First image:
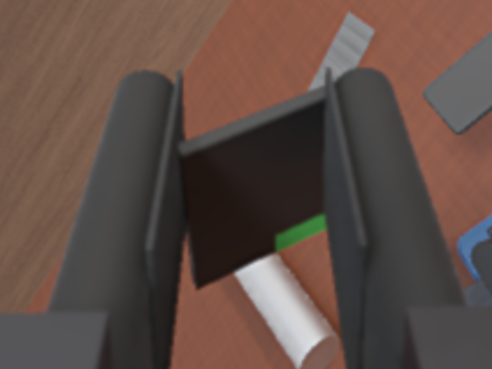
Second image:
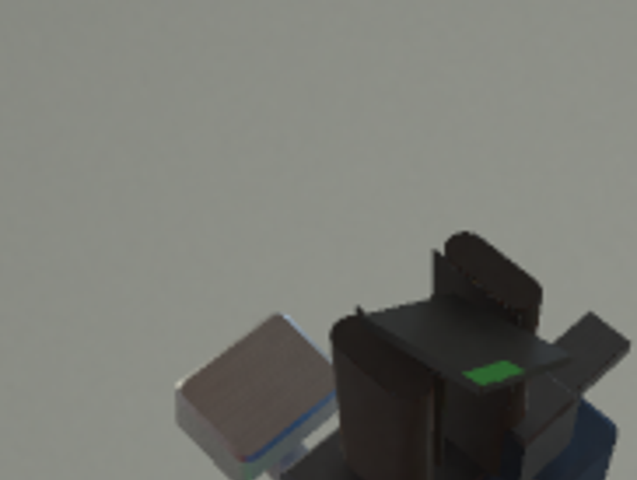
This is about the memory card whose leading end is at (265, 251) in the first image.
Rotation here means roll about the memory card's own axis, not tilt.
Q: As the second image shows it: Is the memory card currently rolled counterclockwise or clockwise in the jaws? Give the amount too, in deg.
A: Clockwise, 25.0°
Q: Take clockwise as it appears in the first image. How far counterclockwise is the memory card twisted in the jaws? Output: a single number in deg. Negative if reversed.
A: 25.0
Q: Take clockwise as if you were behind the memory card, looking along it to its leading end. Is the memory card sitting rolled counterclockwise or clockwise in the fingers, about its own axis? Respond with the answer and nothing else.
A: Counterclockwise
